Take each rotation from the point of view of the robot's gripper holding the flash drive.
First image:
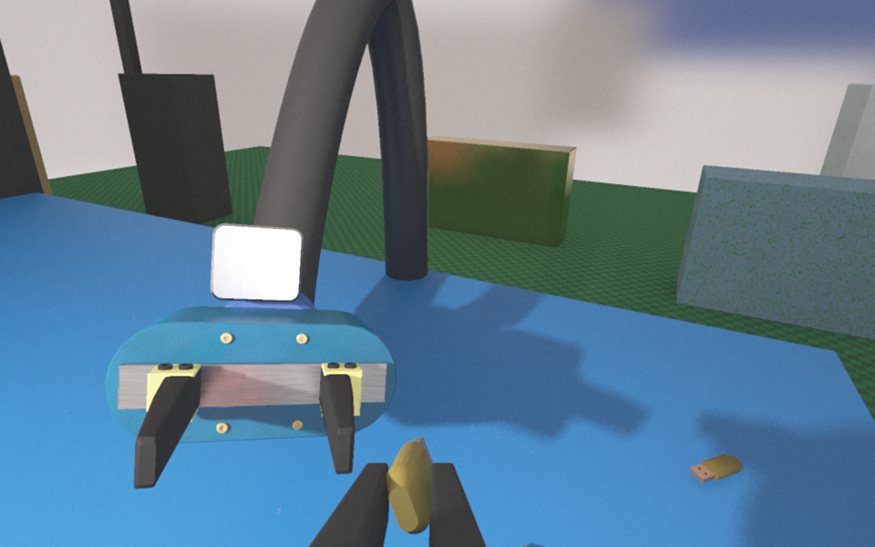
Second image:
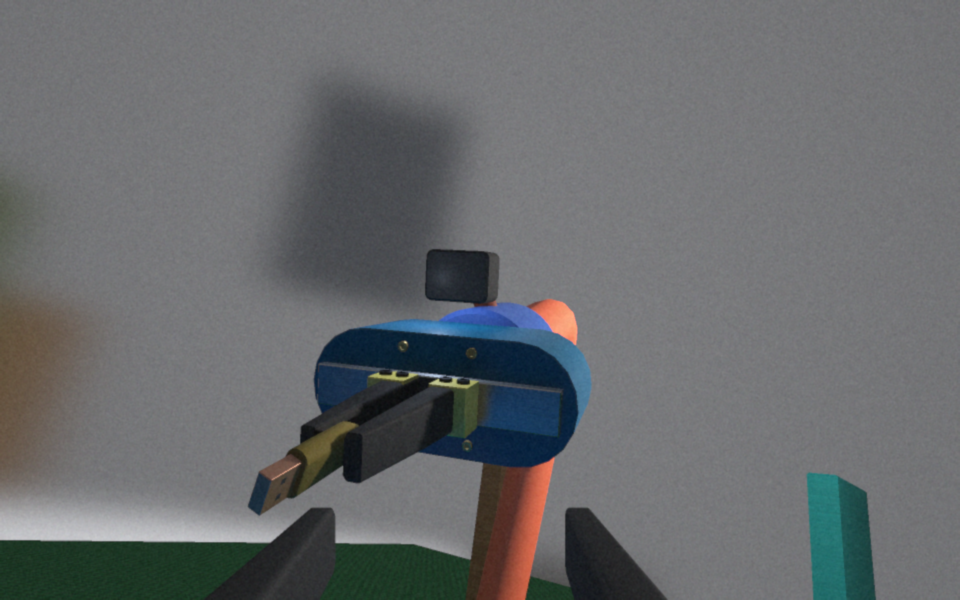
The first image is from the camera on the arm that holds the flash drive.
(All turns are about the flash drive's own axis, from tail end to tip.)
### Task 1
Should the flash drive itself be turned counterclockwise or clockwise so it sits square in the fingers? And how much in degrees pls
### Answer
clockwise, 22°
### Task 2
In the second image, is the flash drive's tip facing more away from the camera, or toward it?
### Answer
toward
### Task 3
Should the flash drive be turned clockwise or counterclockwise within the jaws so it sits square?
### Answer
clockwise
